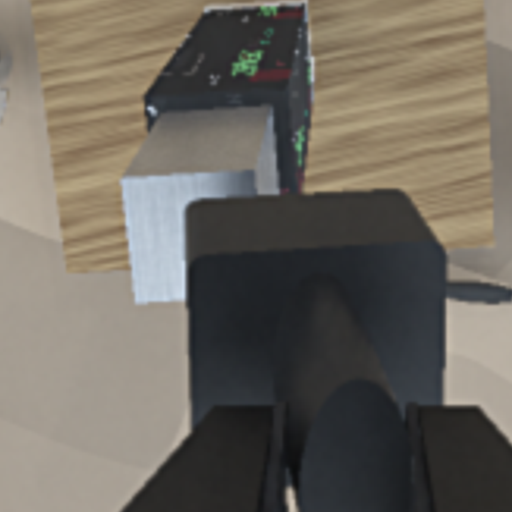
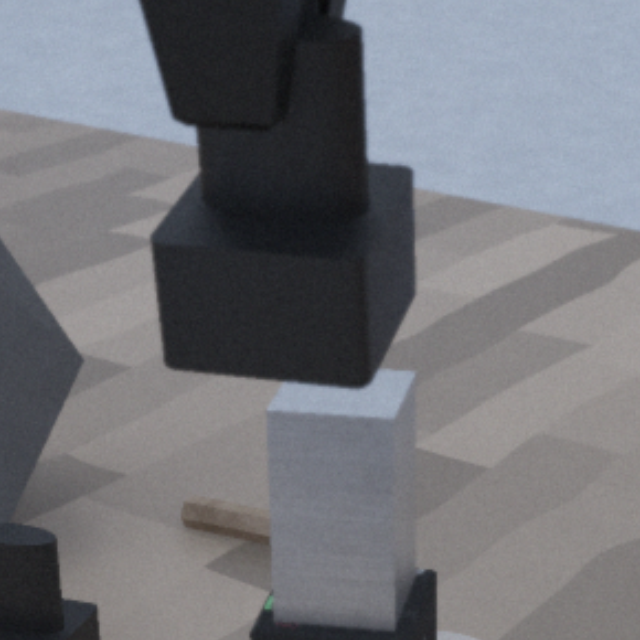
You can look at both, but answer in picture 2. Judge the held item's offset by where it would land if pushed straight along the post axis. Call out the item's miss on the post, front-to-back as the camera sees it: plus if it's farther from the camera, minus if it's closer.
-14 mm

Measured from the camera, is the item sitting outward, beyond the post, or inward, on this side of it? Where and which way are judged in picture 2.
Inward

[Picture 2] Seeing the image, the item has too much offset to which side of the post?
The left

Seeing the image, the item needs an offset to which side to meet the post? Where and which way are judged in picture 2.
The right

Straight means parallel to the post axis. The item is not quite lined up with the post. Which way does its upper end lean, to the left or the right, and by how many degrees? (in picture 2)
To the left, 2°

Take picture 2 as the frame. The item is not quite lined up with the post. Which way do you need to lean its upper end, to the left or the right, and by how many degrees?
To the right, 2°

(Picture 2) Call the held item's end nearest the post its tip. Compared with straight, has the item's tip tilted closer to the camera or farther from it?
Farther from the camera.

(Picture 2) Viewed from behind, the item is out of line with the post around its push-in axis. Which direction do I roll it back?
Counterclockwise

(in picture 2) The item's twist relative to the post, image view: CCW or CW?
CW

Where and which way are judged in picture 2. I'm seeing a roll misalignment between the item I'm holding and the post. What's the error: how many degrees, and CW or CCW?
4° CW
